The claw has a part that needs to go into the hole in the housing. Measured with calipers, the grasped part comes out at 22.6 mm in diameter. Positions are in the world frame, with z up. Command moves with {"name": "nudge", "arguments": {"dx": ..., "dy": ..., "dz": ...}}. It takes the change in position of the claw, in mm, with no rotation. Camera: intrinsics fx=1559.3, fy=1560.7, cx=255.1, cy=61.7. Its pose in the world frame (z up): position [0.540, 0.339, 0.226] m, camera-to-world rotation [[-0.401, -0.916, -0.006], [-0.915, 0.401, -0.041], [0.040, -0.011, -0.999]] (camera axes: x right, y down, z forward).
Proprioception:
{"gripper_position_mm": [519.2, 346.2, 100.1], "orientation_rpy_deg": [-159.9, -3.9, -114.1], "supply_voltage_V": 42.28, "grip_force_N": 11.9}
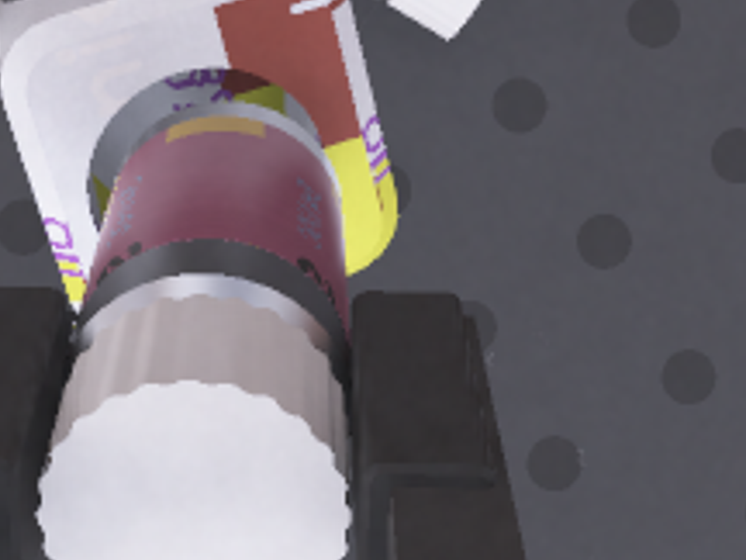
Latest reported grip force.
11.9 N
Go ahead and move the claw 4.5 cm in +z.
{"name": "nudge", "arguments": {"dx": 0.0, "dy": 0.0, "dz": 45.0}}
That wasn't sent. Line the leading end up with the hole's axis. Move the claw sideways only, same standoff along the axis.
{"name": "nudge", "arguments": {"dx": 1.6, "dy": 1.1, "dz": 0.6}}
